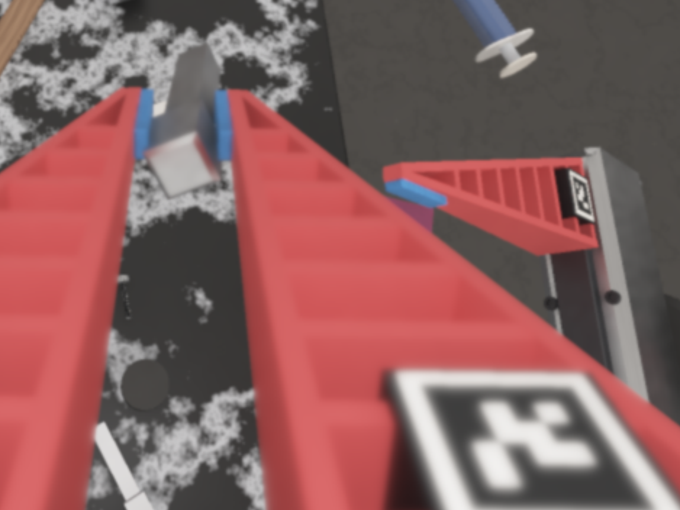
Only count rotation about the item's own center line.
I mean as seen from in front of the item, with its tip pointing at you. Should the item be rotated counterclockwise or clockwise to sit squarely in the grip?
counterclockwise

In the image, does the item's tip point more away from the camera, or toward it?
away

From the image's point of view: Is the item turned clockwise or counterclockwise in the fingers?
counterclockwise
